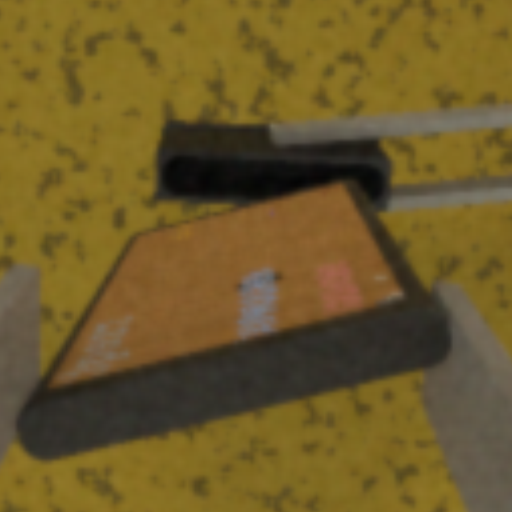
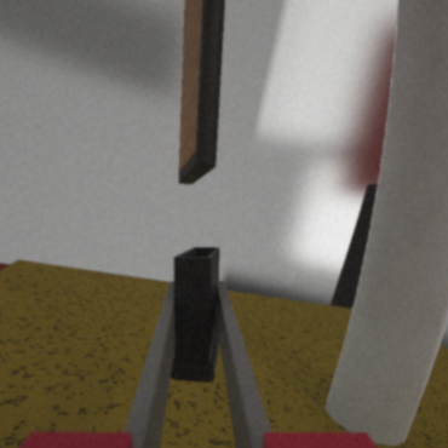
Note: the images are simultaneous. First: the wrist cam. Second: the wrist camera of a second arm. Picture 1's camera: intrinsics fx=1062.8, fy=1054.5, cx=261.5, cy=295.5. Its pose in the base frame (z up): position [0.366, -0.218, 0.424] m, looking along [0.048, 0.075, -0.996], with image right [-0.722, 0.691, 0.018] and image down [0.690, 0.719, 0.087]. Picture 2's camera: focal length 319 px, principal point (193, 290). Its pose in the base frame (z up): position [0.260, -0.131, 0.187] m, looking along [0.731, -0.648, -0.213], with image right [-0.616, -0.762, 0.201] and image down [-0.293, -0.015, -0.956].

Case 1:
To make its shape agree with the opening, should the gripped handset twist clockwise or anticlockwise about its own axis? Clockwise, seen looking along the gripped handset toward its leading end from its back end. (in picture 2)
clockwise

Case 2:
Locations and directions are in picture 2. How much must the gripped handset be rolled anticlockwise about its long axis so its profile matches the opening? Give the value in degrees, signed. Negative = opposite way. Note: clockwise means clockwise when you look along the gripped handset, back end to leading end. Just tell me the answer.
-17

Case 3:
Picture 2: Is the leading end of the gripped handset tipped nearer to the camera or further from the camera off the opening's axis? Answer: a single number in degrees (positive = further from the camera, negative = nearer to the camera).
0

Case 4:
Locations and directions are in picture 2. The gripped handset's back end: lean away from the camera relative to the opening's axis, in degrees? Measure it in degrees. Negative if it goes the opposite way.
0

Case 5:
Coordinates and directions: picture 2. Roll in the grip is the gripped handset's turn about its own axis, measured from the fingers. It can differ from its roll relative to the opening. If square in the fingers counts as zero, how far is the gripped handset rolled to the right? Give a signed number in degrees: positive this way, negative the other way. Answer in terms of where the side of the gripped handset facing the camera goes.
17

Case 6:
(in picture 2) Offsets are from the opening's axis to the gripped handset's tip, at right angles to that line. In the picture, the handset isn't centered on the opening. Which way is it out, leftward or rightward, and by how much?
Leftward, 3 mm

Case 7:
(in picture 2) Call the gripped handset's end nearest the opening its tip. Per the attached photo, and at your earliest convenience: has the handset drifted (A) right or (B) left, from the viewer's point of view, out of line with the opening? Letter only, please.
B

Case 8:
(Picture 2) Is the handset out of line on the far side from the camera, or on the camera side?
On the far side from the camera, 7 mm.

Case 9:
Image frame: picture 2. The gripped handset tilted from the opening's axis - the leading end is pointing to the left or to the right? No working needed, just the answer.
left
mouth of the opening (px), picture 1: (273, 180)
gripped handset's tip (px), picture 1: (244, 222)
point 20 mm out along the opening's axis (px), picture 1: (275, 196)
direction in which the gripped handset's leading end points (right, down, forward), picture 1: [0.00, -0.24, 0.97]
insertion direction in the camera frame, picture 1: [-0.01, -0.28, 0.96]
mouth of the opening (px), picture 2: (201, 251)
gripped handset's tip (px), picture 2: (194, 176)
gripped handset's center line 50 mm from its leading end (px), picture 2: (200, 38)
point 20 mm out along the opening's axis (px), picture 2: (201, 200)
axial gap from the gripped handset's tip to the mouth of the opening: 30 mm
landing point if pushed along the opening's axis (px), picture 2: (193, 250)
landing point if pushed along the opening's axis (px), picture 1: (245, 195)
